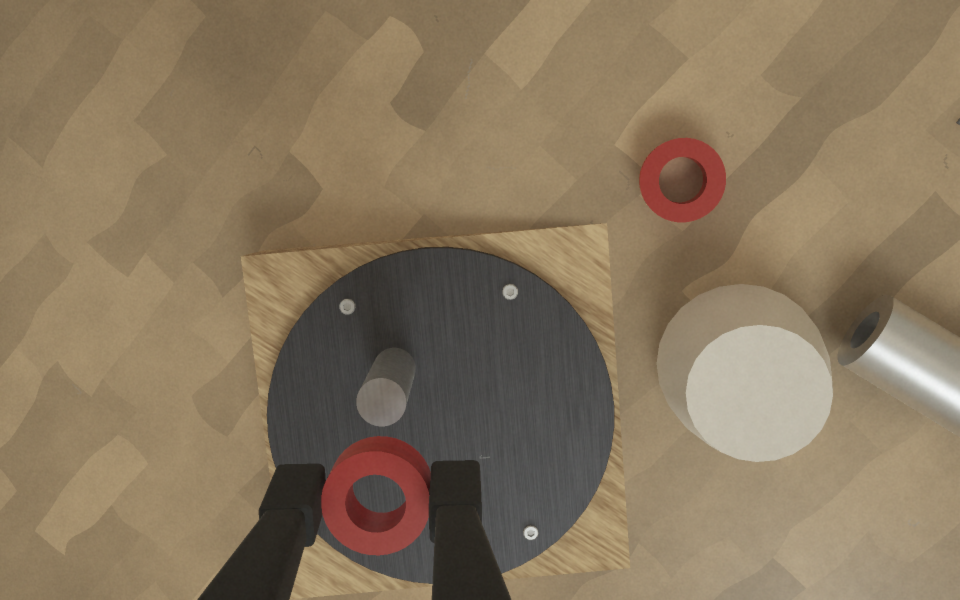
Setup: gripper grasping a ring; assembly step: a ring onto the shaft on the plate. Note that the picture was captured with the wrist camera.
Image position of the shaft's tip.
(381, 402)

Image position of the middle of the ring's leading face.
(381, 485)

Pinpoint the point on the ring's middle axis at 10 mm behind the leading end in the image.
(375, 503)

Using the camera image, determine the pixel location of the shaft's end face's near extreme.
(388, 379)

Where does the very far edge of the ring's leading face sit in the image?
(366, 531)

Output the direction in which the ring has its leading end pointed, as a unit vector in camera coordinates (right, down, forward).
[0.00, -0.15, 0.99]

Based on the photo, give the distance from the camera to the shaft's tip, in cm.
20.3 cm

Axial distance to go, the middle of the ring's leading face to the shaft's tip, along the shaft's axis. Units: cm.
2.27 cm

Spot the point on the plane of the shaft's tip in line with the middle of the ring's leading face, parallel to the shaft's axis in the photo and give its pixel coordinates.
(391, 451)

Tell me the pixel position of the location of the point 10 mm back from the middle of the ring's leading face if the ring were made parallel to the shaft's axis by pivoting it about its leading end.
(376, 503)

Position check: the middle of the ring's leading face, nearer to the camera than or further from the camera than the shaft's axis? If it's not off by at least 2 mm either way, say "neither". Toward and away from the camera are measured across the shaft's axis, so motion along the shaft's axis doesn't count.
Further

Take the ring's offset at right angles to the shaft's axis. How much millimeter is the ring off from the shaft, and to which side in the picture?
6.0 mm to the right

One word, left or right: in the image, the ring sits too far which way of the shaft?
right
